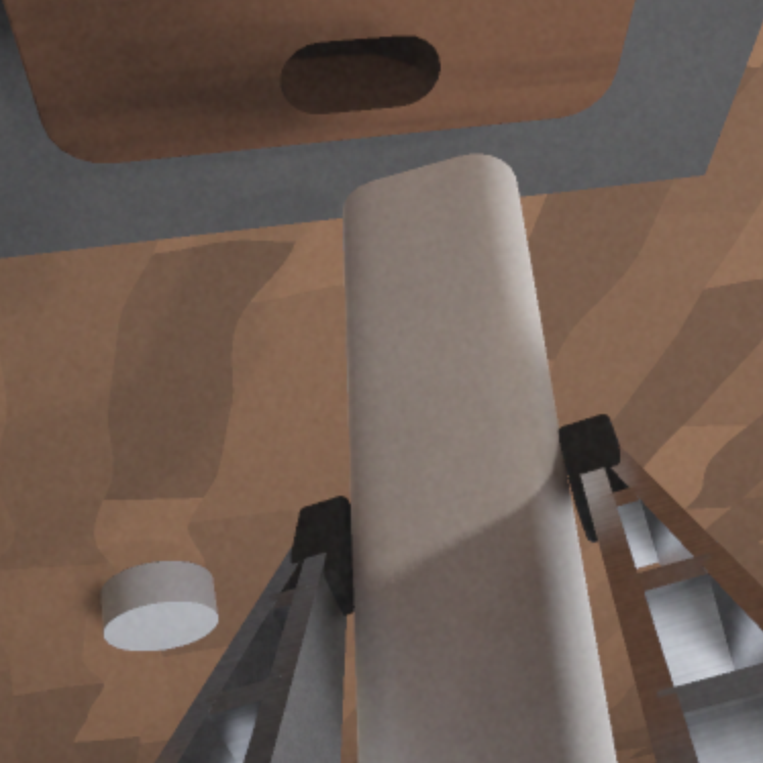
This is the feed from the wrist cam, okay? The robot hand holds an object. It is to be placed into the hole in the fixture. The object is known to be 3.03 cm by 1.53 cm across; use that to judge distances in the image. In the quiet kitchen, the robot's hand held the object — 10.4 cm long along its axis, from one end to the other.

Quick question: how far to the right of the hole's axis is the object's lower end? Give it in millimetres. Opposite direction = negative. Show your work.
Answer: Tip at (429,201), hole at (361,75)
Gap along the axis ≈ 34.8 mm
Pushed straight in, it lands at (385,75)
Its miss has a component of 22.5 px right
Scale that way ≈ 5.33 px/mm
Offset = 22.5 / 5.33 = 4.2 mm
Final answer: 4.2

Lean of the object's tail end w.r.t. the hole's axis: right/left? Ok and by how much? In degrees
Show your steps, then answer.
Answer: Tip at (429,201)
50 mm back along its center line: (453,449)
If it were straight, that would be at (512,442)
The difference has a component of 57.9 px left
At about 7.05 px/mm, that's 57.9 / 7.05 = 8.2 mm
Its tail end leans asin(8.2 / 50) = 9° that way, so its tip points right
Final answer: 9° left

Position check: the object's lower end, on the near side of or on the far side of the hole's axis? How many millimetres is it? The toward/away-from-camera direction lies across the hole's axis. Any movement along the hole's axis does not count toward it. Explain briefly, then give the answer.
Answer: Tip at (429,201), hole at (361,75)
Gap along the axis ≈ 34.8 mm
Pushed straight in, it lands at (385,75)
Its miss has a component of 7.5 px to the far side
Scale that way ≈ 4.49 px/mm
Offset = 7.5 / 4.49 = 1.7 mm
Final answer: 1.7 mm to the far side

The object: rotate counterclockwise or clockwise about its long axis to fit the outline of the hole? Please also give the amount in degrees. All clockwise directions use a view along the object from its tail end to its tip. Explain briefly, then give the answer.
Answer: Across its tip, its midline runs from (346,224) to (514,178)
Matched to the hole, that would run from (340,201) to (516,202)
So it's rolled about 21° counterclockwise
Final answer: 21° clockwise

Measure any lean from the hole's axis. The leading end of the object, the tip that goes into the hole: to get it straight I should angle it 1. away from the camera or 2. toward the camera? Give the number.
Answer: 2

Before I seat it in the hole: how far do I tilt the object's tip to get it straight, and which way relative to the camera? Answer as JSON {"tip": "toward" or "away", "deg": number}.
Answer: {"tip": "toward", "deg": 3}

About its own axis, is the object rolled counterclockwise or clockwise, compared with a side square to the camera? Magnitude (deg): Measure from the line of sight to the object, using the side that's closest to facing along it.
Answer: 13° counterclockwise
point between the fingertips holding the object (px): (457,481)
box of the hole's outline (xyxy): [280, 35, 440, 114]
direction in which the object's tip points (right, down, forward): [-0.08, -0.83, 0.55]
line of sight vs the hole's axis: 37°
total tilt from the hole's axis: 10°
